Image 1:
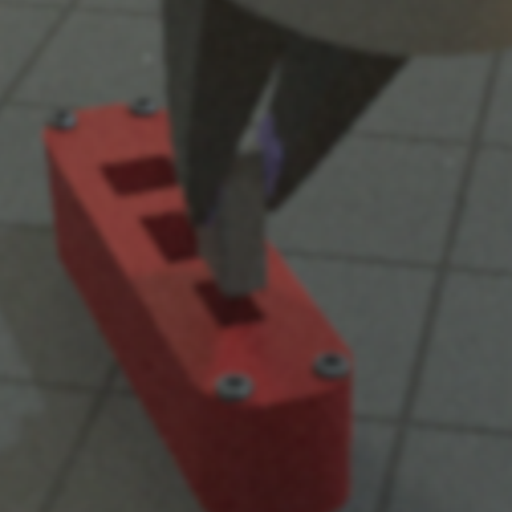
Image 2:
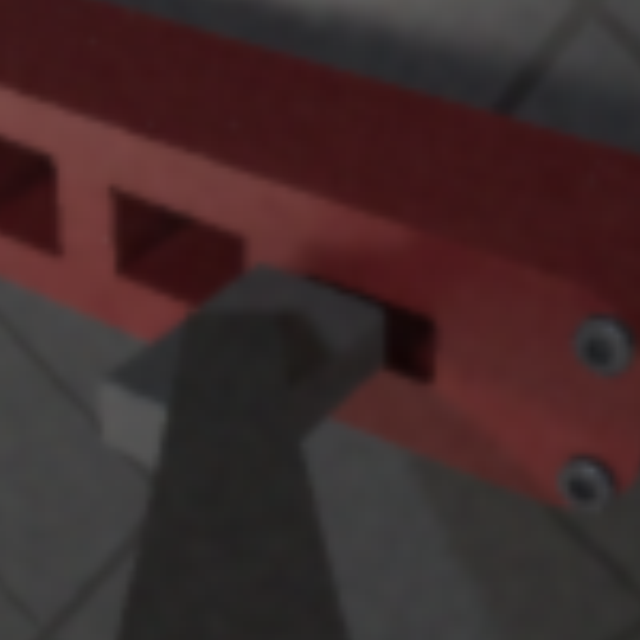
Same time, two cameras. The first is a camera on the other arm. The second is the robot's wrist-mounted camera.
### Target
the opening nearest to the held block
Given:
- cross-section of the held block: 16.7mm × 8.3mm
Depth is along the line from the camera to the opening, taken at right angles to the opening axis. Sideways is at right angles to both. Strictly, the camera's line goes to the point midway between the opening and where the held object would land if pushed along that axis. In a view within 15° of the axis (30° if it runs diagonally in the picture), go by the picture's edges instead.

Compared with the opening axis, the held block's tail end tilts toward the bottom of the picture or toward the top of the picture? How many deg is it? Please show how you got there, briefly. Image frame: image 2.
Tip at x=320, y=314
10 mm back along its center line: x=265, y=359
If it were straight, that would be at x=265, y=359
The difference has a component of 0.0 px toward the bottom of the picture
At about 9.63 px/mm, that's 0.0 / 9.63 = 0.0 mm
Its tail end leans asin(0.0 / 10) = 0° that way
So: 0°

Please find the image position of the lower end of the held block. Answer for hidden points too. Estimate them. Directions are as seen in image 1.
x=233, y=272

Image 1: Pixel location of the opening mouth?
x=228, y=301

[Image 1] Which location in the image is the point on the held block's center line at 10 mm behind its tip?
x=231, y=222

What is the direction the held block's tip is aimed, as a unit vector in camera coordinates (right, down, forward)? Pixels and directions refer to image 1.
[-0.02, 0.73, 0.68]

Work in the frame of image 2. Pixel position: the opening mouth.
x=367, y=328

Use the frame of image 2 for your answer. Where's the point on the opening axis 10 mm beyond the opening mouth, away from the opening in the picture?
x=315, y=374

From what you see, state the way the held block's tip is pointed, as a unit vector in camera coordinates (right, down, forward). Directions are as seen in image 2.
[0.61, -0.31, 0.73]

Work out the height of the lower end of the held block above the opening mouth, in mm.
3.5

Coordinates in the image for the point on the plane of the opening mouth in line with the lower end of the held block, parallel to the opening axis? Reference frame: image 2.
x=337, y=299

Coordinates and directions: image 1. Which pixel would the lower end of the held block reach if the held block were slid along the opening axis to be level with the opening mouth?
x=234, y=288
